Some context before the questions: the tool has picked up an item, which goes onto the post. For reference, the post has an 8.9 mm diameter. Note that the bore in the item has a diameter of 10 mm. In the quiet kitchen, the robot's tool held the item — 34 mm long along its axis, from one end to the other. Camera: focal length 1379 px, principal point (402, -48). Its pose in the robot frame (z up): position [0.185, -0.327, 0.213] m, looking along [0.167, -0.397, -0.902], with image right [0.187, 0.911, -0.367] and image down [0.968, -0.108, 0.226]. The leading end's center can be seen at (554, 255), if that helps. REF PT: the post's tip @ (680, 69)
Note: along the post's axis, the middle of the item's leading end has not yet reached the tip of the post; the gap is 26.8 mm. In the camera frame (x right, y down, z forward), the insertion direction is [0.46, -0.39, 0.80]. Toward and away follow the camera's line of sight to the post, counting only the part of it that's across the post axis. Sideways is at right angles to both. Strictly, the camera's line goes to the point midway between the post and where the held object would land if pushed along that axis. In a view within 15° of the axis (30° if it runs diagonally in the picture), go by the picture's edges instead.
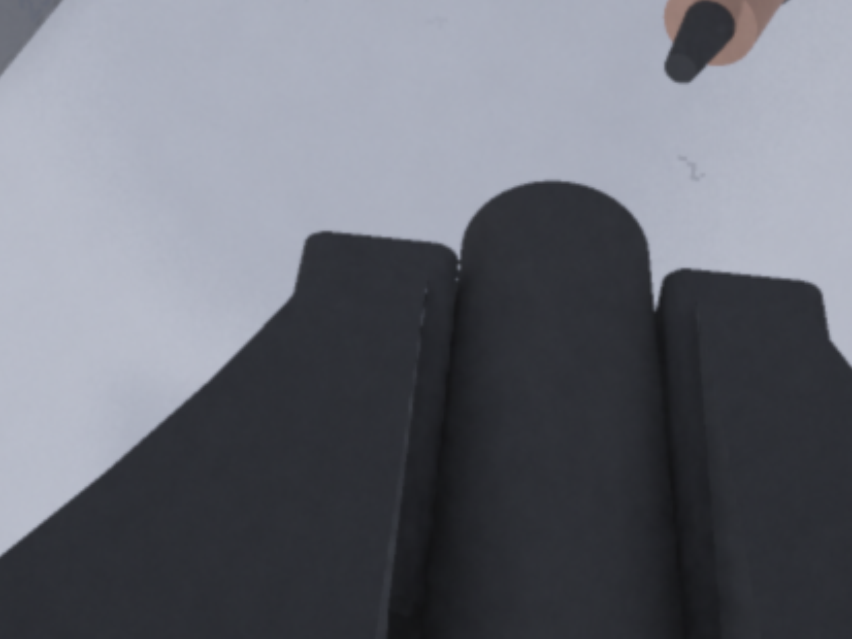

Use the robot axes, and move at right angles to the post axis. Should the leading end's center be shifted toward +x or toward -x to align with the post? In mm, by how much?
+x, 0.4 mm
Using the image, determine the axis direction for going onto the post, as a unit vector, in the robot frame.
[-0.16, 0.14, -0.98]
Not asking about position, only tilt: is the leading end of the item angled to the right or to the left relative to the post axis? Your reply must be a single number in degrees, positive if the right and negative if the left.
-19.7
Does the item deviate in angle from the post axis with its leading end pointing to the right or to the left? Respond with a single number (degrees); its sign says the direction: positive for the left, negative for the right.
19.7
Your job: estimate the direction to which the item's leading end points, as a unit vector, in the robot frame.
[-0.26, -0.21, -0.94]
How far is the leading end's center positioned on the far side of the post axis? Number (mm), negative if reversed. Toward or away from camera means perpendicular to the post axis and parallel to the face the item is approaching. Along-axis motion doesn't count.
-0.3
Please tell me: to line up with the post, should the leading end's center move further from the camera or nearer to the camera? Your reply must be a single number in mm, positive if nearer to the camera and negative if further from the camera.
-0.3
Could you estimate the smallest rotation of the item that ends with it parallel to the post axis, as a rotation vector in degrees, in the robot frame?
[20, -6, -4]
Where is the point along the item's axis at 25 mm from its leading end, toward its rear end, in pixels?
(552, 587)
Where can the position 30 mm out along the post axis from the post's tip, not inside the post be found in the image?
(537, 289)
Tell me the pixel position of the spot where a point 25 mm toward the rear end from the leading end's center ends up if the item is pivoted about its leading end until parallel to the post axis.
(368, 539)
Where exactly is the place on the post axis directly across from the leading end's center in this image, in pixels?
(555, 259)
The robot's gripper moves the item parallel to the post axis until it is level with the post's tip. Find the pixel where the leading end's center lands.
(679, 64)
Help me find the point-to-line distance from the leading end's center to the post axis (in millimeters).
0.4 mm
